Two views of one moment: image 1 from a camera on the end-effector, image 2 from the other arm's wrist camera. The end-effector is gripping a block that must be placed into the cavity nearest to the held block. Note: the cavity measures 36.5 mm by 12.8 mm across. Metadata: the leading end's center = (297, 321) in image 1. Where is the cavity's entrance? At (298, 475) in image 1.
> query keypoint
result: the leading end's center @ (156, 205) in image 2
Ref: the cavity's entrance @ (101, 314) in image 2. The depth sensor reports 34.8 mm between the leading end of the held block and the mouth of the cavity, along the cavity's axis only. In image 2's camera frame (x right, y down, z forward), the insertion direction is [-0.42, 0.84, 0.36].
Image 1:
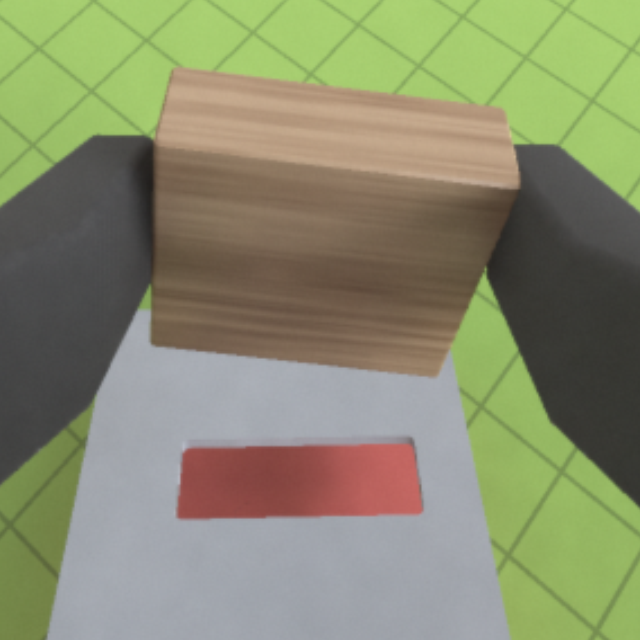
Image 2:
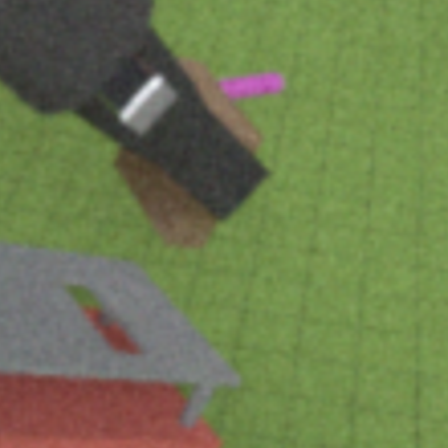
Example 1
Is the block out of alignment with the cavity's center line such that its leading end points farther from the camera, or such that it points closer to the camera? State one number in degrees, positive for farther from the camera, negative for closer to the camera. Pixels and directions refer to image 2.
10
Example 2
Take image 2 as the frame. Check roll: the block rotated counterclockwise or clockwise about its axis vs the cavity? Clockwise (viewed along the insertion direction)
Clockwise
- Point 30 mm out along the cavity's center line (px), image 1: (297, 346)
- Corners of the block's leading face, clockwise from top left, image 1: (165, 267), (431, 298), (439, 379), (148, 347)
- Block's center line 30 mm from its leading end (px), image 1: (333, 154)
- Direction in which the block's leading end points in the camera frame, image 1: [-0.12, 0.74, 0.66]
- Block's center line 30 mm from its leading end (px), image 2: (205, 109)
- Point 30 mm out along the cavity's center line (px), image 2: (148, 220)
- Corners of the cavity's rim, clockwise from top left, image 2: (53, 275), (89, 279), (153, 355), (115, 352)
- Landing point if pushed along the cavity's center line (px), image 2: (101, 314)
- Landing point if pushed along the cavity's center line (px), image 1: (298, 475)
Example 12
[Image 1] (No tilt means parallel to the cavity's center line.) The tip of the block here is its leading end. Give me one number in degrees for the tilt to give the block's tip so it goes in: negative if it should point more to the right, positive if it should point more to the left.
-8°
